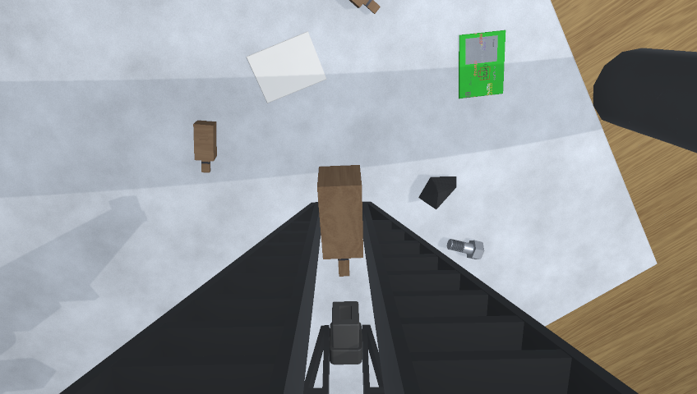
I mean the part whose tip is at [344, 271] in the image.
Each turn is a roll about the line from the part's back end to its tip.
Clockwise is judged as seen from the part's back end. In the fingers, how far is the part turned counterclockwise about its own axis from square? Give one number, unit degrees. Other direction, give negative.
0.0
